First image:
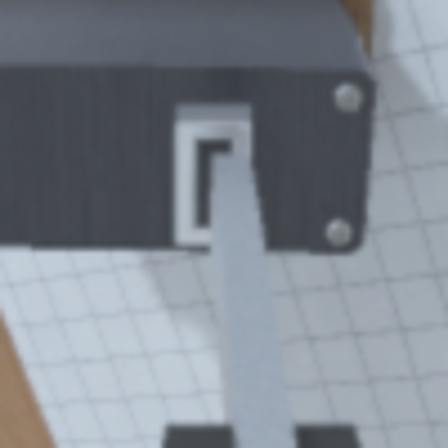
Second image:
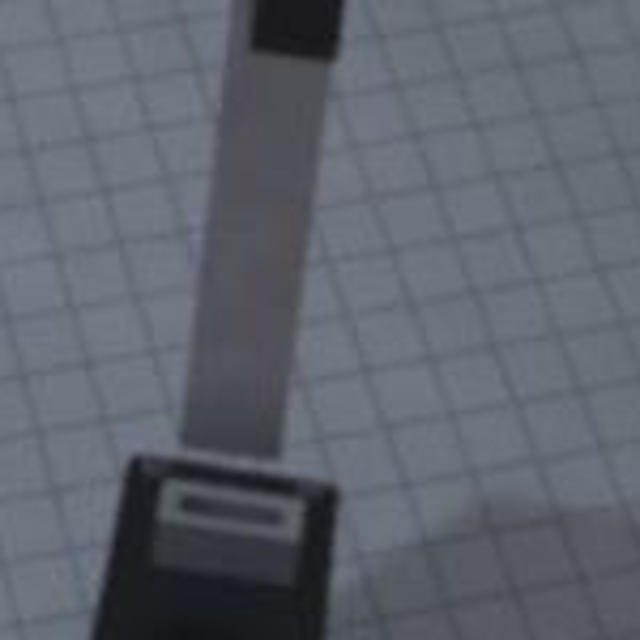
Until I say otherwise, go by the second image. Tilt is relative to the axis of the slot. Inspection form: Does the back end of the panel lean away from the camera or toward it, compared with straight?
The back end leans 2° away from the camera.

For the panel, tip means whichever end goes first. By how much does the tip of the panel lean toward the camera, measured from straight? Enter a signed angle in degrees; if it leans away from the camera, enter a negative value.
2°

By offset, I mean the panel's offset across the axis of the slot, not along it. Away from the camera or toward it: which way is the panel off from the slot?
away

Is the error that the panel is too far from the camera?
Yes

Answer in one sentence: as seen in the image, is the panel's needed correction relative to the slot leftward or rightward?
Its needed correction is rightward.

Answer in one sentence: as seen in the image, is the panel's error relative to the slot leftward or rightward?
Its error is leftward.
